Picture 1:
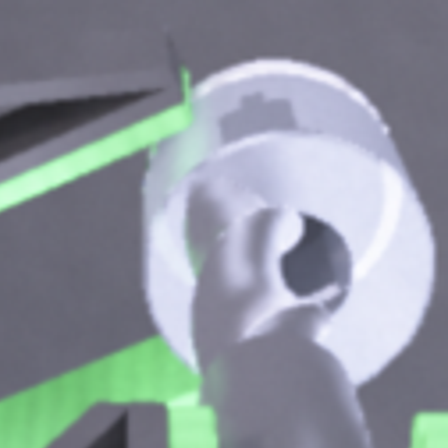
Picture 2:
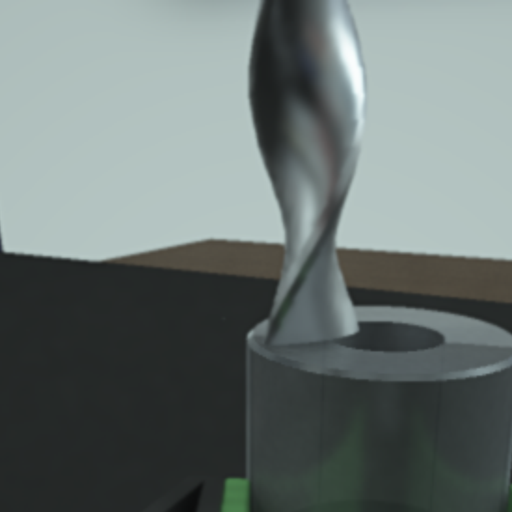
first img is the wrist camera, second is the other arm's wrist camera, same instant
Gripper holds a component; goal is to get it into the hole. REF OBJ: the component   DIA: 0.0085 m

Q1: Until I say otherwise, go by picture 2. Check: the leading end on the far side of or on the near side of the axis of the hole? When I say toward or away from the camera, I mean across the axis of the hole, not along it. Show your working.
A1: Picture 2: leading end at (311, 335), hole at (384, 335)
Picture 1: leading end at (239, 215), hole at (289, 273)
Let g be the gap along the axis, d the offset away from picture 2's camera, and s the offset to the right in picture 2
s ≈ -5.7 mm
In picture 2 it looks -0.3 mm out along the axis: 0.97 g + 0.25 d + 0.01 s = -0.3
In picture 1 it looks -2.7 mm across the axis (right is positive): 0.99 d + 0.13 s = -2.7
Solving: g = 0.3 mm, d = -2.0 mm
Final answer: near side
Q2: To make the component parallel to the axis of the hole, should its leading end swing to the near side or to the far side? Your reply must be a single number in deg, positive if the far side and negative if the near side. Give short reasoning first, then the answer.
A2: If it were straight, the component would be seen about 76° from end-on
It's seen about 77° from end-on
Its back end leans 77 - 76 = 1° to the far side, so its leading end points to the near side
Final answer: 1
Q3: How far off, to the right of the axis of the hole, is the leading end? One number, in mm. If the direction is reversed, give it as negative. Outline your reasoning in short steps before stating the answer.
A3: Leading end at (311, 335), hole at (384, 335)
Gap along the axis ≈ 0.3 mm
Pushed straight in, it lands at (311, 339)
Its miss has a component of 72.1 px left
Scale that way ≈ 12.75 px/mm
Offset = 72.1 / 12.75 = 5.7 mm
Final answer: -5.7
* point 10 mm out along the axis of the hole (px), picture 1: (299, 321)
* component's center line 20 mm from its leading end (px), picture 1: (255, 297)
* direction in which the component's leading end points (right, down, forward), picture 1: [0.00, -0.34, 0.94]
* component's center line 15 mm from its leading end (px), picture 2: (308, 131)
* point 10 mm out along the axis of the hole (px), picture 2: (391, 206)
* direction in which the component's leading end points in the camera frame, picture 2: [0.02, 0.94, 0.34]
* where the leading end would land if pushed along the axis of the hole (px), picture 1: (239, 214)
